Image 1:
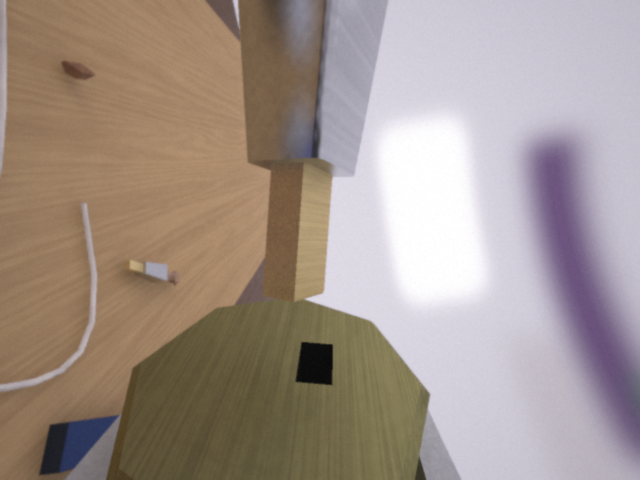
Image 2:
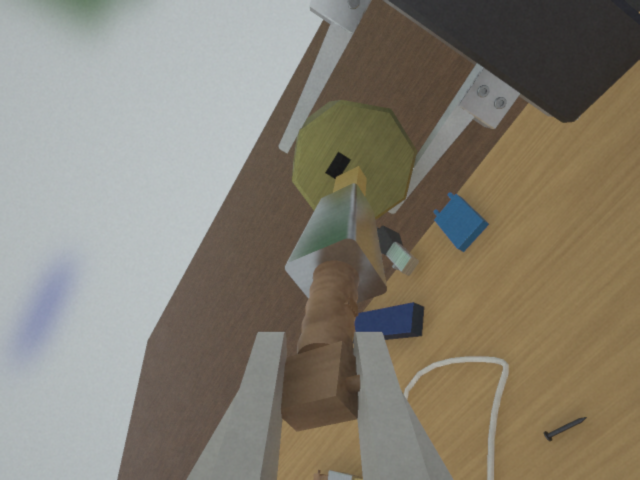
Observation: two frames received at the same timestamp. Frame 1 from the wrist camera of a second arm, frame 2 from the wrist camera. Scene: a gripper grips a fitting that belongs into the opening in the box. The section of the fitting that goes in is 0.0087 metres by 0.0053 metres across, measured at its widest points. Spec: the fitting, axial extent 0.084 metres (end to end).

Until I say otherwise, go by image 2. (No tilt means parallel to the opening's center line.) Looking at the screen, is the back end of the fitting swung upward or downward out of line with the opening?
downward
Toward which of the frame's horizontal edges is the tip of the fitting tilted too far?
Toward the top edge
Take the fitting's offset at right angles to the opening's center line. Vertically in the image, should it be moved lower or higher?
Higher
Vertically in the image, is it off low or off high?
Low
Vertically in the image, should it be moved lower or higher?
Higher
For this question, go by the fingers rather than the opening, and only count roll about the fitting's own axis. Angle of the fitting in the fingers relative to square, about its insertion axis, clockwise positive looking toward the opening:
-32.2°
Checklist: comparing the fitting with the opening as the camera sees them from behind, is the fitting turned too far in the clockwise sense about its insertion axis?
Yes
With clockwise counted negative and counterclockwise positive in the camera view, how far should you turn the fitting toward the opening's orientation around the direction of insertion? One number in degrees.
+26.6°
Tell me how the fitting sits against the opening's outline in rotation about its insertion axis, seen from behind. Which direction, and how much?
Clockwise, 26.6 degrees
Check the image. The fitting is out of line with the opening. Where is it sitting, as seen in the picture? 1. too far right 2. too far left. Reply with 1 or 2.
1
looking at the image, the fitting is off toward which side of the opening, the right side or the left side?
the right side
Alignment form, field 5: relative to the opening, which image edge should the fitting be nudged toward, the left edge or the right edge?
Left edge
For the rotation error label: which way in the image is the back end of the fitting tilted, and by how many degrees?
Left, 10.7°
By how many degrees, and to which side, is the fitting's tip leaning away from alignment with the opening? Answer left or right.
10.7 degrees, right
